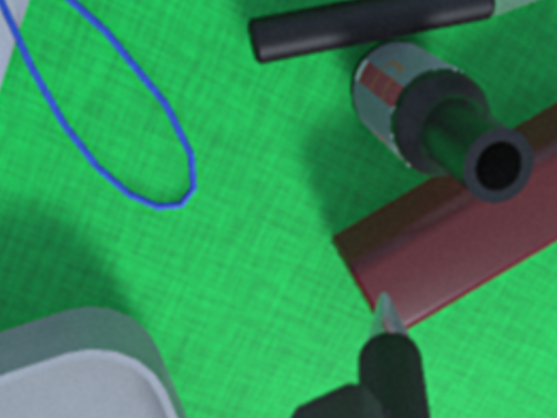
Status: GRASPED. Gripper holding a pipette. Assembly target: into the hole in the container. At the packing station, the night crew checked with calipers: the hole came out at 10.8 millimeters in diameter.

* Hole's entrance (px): (498, 166)
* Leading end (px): (384, 297)
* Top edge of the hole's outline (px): (500, 140)
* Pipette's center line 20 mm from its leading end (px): (387, 337)
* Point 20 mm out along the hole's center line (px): (535, 193)
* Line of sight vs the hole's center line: 26°
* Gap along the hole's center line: 19.2 mm
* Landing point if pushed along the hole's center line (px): (361, 264)
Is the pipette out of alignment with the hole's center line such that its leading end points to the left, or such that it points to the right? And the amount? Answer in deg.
14° right
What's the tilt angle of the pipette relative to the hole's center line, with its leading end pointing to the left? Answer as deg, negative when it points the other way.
-14
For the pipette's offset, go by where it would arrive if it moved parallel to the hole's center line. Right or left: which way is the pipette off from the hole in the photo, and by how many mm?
Left, 30.8 mm
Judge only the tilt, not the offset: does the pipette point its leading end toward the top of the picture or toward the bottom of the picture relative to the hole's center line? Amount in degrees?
1° down
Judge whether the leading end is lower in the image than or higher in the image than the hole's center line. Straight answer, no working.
Lower
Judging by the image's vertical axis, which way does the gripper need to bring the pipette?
Up
